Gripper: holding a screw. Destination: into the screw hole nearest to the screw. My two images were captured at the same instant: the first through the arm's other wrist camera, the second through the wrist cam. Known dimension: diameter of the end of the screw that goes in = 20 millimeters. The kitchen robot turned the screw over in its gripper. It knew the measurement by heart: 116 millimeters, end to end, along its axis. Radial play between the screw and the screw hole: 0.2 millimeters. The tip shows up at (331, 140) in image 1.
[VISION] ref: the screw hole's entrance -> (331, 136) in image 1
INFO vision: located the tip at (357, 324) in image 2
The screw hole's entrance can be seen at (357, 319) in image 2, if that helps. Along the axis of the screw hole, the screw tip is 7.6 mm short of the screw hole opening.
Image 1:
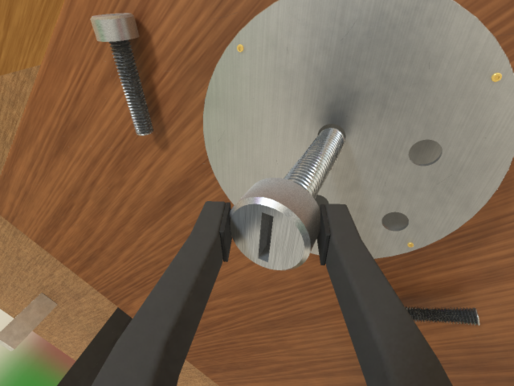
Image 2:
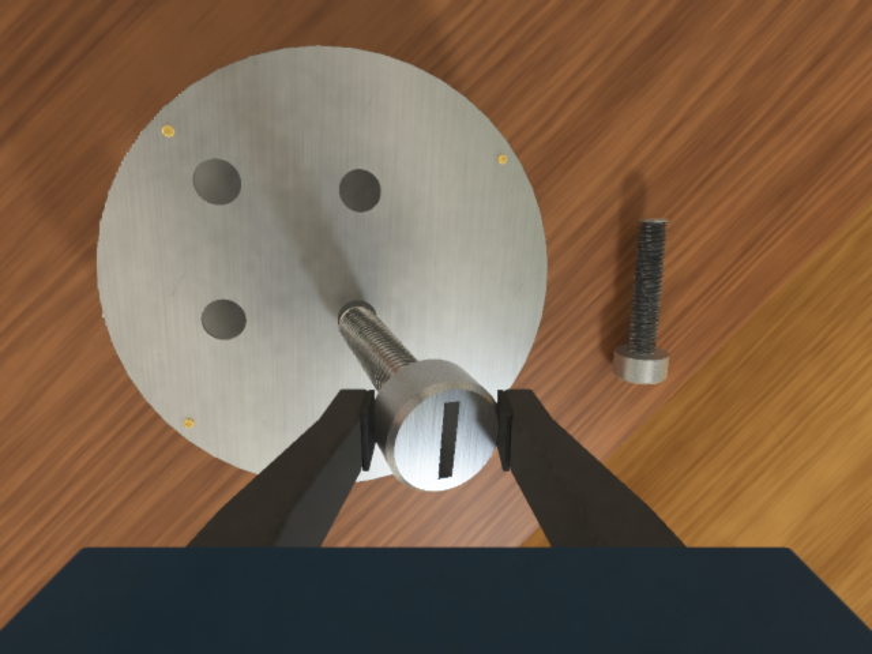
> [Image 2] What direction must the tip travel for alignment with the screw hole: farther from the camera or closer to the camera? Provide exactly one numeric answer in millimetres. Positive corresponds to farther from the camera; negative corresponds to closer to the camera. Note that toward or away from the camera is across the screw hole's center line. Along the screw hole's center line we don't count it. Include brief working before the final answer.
Image 2: tip at (357, 324), screw hole at (357, 319)
Image 1: tip at (331, 140), screw hole at (331, 136)
Let g be the gap along the axis, d the offset away from image 2's camera, and s the offset to the right in image 2
s ≈ -1.0 mm
In image 2 it looks 2.3 mm out along the axis: 0.27 g + 0.96 d + 0.01 s = 2.3
In image 1 it looks 2.6 mm out along the axis: 0.42 g - 0.81 d + 0.4 s = 2.6
Solving: g = 7.6 mm, d = 0.3 mm
=> -0.3
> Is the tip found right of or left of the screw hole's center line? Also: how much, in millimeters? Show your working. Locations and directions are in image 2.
Tip at (357, 324), screw hole at (357, 319)
Gap along the axis ≈ 7.6 mm
Pushed straight in, it lands at (356, 320)
Its miss has a component of 1.9 px left
Scale that way ≈ 1.96 px/mm
Offset = 1.9 / 1.96 = 1.0 mm
=> 1.0 mm left
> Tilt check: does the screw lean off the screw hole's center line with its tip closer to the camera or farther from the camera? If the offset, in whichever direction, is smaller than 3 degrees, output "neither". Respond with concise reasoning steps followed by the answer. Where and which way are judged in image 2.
Tip at (357, 324)
50 mm back along its center line: (386, 360)
If it were straight, that would be at (370, 355)
The difference has a component of 11.6 px farther from the camera
At about 2.28 px/mm, that's 11.6 / 2.28 = 5.1 mm
Its tail end leans asin(5.1 / 50) = 6° that way, so its tip points closer to the camera
=> Closer
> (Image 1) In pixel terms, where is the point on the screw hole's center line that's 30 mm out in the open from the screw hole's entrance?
(325, 156)
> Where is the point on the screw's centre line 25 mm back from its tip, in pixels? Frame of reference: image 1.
(322, 154)
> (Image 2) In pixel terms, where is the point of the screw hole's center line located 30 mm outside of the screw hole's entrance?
(364, 335)
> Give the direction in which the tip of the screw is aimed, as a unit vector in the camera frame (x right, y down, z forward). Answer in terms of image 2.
[-0.37, -0.31, 0.88]
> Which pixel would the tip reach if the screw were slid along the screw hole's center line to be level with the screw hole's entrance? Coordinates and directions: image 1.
(332, 136)
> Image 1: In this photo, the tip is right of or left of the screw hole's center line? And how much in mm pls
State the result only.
0.7 mm right
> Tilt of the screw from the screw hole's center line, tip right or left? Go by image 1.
Right
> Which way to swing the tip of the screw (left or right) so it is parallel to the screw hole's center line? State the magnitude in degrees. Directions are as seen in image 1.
8 degrees left
